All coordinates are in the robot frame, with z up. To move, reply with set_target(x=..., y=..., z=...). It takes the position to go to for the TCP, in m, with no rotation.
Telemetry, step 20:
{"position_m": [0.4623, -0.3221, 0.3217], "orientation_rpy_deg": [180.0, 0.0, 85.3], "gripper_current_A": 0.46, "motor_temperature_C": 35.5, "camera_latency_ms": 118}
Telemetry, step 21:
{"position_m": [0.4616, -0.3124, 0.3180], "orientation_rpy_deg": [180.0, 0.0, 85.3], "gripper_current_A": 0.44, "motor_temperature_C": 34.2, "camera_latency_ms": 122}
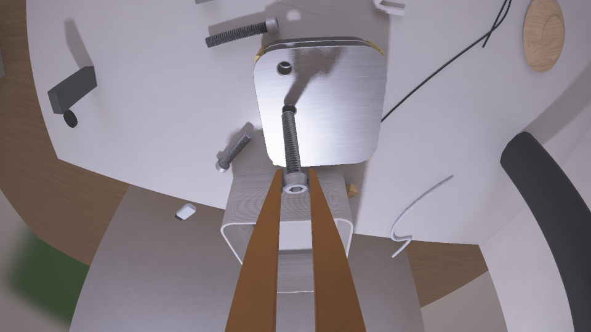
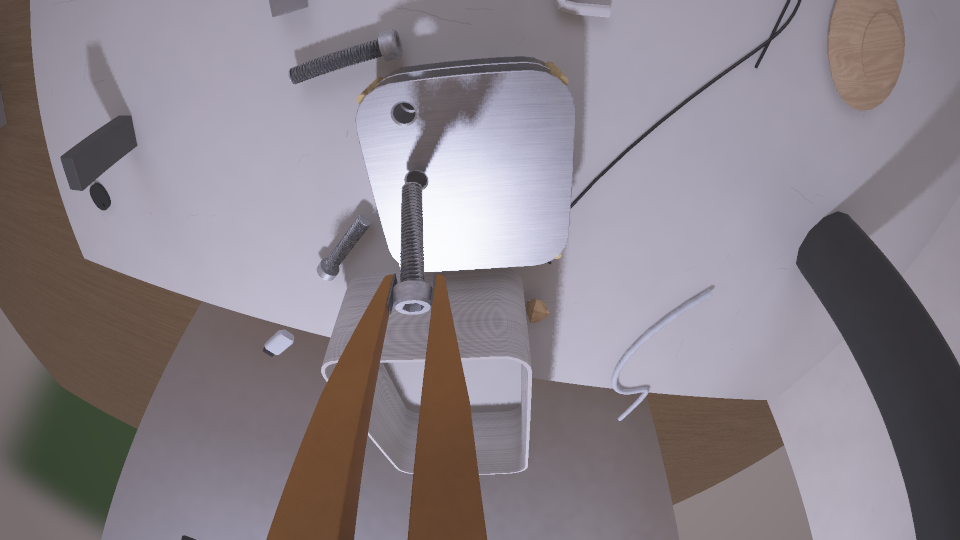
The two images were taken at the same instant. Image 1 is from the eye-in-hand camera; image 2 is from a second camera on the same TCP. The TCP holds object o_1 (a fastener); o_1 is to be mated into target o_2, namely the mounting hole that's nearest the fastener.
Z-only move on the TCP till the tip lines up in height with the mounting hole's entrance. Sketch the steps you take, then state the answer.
Now at [0.4616, -0.3124, 0.3180]
Move by [0.0000, 0.0000, -0.0082]
x: 0.4616 + 0.0000 = 0.4616
y: -0.3124 + 0.0000 = -0.3124
z: 0.3180 - 0.0082 = 0.3098
Answer: set_target(x=0.4616, y=-0.3124, z=0.3098)
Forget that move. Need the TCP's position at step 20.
[0.4623, -0.3221, 0.3217]
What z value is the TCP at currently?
0.3180
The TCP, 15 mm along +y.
set_target(x=0.4616, y=-0.2974, z=0.3180)
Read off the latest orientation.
[180.0, 0.0, 85.3]
